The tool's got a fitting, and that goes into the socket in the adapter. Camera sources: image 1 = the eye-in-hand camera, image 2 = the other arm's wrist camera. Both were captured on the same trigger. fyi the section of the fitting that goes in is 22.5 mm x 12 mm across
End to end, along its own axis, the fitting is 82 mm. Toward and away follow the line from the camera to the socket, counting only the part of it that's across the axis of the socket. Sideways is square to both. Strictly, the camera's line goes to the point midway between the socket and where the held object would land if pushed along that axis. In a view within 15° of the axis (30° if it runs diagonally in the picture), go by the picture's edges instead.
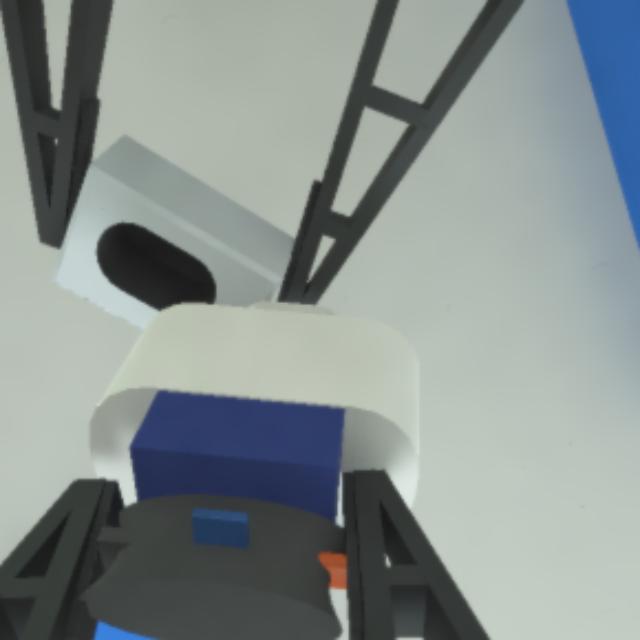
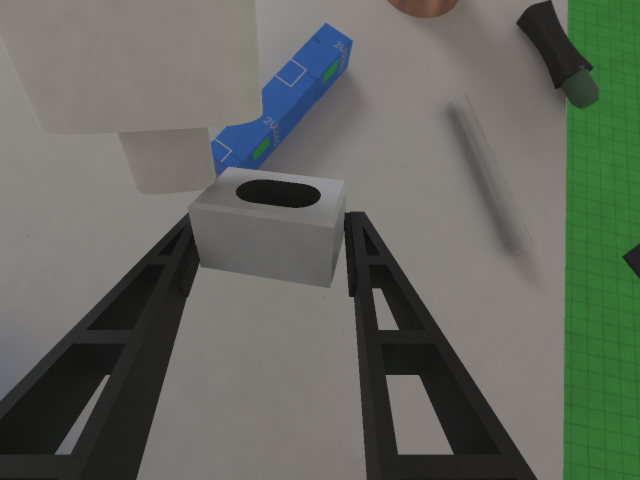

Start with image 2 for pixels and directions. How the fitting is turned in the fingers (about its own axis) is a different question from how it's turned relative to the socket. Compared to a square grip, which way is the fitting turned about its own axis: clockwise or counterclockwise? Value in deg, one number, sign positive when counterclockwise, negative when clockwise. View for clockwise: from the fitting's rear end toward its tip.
-4
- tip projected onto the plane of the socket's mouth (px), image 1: [294, 325]
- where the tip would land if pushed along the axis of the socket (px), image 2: [178, 188]
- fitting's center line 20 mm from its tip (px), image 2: [160, 114]
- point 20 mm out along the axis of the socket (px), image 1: [128, 316]
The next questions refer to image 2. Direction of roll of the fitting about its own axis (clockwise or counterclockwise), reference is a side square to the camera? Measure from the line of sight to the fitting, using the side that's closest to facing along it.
clockwise
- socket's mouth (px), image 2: [278, 192]
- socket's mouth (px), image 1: [157, 273]
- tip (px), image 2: [176, 183]
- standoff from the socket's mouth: 1.7 mm
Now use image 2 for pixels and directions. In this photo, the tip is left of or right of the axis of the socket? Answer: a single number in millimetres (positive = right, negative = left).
-28.5
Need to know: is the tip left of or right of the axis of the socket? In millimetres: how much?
28.5 mm left
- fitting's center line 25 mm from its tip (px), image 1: [275, 390]
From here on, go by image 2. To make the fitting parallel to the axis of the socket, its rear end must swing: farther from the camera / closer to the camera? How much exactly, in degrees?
0 degrees
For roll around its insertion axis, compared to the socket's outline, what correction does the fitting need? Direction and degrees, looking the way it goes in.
Clockwise 27°
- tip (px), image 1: [293, 329]
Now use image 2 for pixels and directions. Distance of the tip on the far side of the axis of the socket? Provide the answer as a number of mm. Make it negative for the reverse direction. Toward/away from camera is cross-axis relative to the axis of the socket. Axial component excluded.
8.6
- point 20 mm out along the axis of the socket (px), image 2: [275, 125]
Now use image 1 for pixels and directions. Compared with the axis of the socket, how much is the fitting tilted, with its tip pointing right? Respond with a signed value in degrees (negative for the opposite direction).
0
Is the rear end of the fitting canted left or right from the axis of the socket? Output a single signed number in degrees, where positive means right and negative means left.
0
